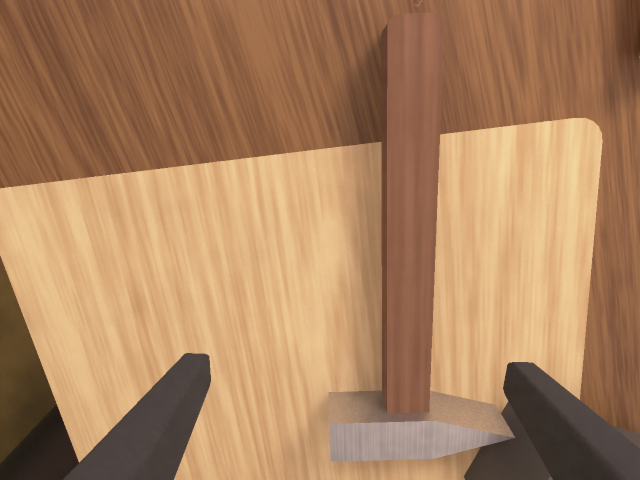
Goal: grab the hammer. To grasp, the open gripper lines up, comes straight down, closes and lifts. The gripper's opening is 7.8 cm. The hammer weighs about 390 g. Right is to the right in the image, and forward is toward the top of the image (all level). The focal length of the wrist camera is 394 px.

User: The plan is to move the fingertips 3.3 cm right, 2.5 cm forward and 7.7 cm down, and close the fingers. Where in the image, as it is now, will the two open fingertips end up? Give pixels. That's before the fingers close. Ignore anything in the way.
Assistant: (331, 211) and (513, 215)

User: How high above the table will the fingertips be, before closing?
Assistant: 2.3 cm

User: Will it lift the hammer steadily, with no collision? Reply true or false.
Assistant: false

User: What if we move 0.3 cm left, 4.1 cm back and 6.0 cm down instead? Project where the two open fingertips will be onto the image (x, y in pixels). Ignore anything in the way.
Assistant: (248, 364) and (425, 369)

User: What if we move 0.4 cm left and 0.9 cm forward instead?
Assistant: (190, 339) and (492, 347)

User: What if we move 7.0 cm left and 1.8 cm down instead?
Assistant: (2, 332) and (253, 338)
